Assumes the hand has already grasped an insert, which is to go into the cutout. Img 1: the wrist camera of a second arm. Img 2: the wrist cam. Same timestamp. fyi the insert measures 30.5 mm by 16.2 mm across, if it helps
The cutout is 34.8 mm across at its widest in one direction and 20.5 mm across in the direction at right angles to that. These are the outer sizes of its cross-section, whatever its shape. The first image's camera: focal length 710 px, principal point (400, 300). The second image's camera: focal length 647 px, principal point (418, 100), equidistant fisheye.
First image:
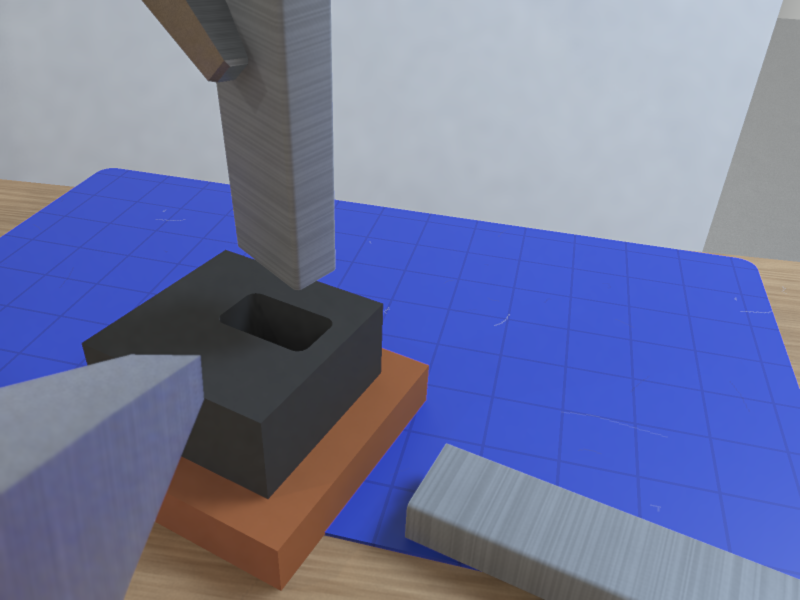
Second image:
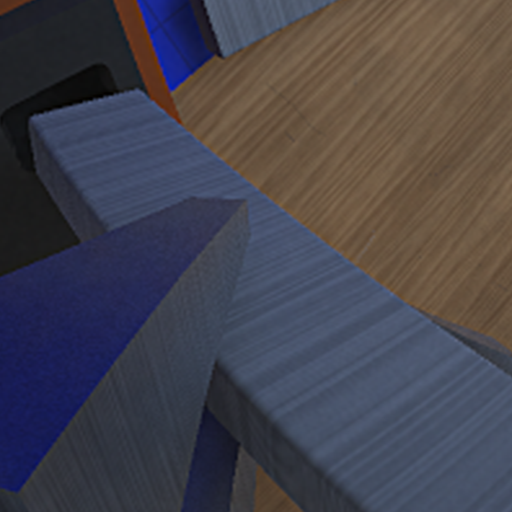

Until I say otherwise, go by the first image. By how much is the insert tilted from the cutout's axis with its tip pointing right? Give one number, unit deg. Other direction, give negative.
+1
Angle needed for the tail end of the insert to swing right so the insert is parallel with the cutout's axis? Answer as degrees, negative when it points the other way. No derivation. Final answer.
+1
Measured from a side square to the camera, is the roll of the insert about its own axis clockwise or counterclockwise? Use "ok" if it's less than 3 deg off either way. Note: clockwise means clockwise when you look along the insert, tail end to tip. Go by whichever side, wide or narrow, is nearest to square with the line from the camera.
counterclockwise
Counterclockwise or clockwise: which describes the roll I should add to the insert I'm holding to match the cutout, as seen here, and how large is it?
Counterclockwise, 16°.
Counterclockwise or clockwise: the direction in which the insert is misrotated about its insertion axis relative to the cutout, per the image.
clockwise
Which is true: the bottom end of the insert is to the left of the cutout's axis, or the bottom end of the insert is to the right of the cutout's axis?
right
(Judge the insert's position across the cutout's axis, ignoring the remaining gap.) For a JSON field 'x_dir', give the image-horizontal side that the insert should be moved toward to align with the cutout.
left
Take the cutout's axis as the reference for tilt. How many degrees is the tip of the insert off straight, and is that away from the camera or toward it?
8°, away from the camera
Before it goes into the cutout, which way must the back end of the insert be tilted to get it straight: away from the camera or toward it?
The back end must be tilted 8° away from the camera.
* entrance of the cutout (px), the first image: (275, 320)
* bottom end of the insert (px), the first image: (286, 256)
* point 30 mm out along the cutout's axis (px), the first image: (270, 241)
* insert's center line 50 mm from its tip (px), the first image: (274, 109)
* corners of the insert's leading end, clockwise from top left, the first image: (235, 244), (276, 224), (338, 268), (297, 292)
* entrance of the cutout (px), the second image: (64, 118)
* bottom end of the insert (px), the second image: (89, 132)
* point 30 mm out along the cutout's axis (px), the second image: (89, 158)
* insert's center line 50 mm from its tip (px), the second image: (185, 239)
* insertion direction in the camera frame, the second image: [-0.65, -0.30, 0.70]
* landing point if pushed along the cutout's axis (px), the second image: (69, 102)
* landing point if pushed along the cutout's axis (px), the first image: (289, 318)
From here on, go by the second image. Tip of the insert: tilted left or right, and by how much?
Left by 6°
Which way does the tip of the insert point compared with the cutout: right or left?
Left
